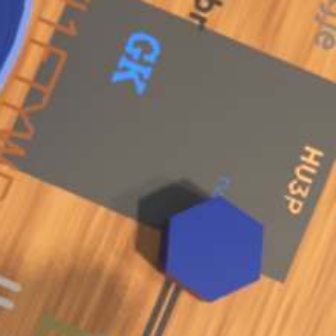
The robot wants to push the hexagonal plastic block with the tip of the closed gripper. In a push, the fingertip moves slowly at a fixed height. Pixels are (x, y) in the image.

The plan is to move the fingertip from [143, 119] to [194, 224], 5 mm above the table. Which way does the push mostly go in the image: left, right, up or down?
down

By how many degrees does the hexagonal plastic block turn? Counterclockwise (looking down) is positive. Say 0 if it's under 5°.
0
